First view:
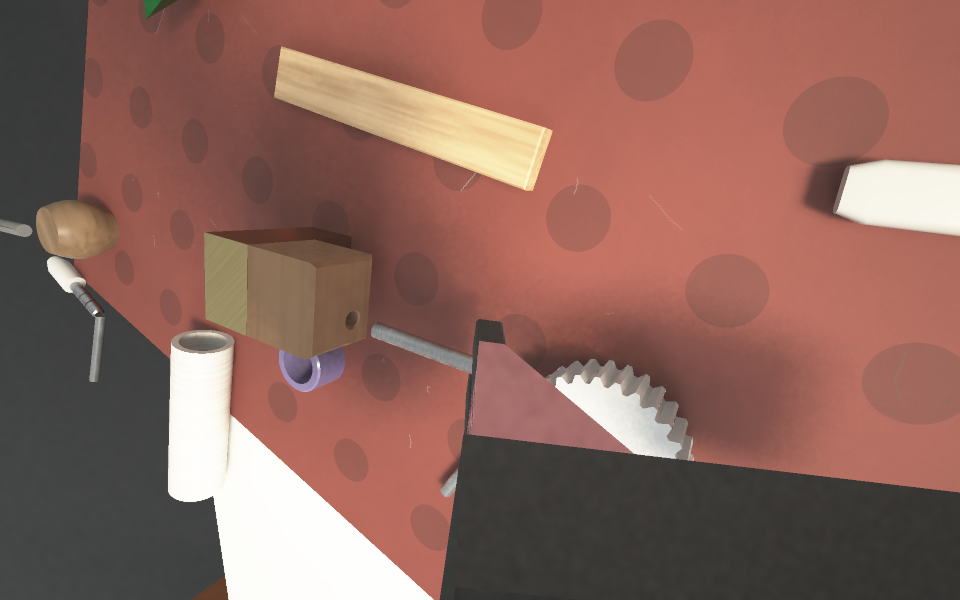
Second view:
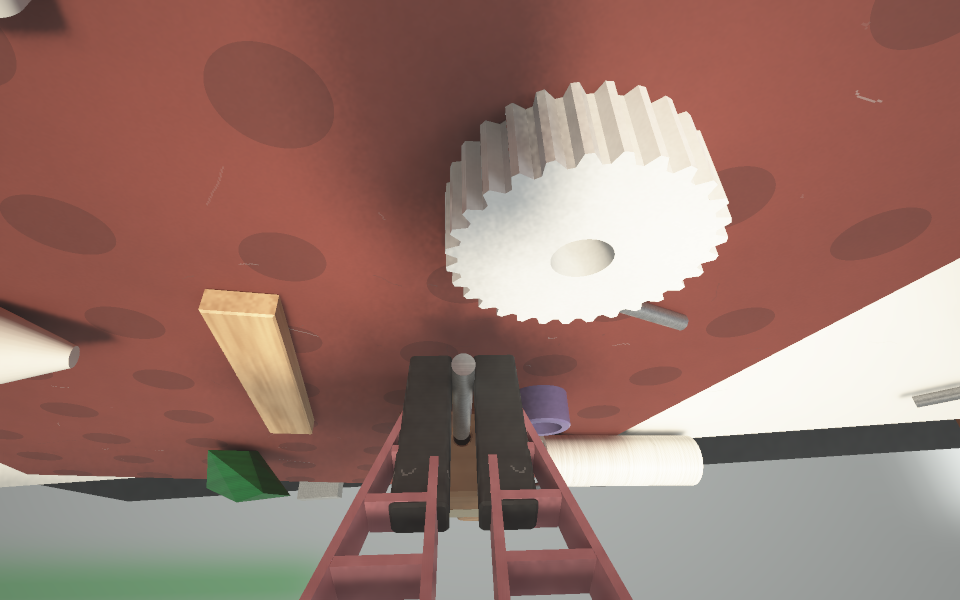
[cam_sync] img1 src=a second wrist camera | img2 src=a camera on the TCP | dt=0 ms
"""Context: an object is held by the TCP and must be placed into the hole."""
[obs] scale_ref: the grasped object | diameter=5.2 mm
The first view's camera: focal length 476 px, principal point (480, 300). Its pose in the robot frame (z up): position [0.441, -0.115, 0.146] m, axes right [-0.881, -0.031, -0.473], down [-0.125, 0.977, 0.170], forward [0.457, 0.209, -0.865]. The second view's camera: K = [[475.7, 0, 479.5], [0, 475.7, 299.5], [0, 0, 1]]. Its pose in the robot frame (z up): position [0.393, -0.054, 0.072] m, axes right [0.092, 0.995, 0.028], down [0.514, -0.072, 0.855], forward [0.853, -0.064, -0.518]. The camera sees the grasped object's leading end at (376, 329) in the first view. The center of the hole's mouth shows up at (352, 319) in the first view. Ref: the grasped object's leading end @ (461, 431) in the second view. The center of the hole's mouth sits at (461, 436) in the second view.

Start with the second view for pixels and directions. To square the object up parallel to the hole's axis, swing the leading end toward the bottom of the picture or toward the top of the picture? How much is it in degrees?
0 degrees
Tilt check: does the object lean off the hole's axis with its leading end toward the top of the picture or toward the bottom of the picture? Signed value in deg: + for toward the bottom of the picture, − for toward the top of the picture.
0
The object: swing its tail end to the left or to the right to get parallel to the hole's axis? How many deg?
Left, 1 degree
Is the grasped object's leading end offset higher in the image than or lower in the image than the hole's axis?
Lower
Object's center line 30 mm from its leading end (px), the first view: (454, 358)
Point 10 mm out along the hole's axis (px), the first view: (375, 327)
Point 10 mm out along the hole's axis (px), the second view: (461, 427)
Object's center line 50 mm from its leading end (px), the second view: (463, 367)
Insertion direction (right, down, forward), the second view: [-0.03, 0.52, 0.85]
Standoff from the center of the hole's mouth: 11.7 mm
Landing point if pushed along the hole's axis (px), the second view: (461, 441)
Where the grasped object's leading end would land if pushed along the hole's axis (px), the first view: (349, 320)
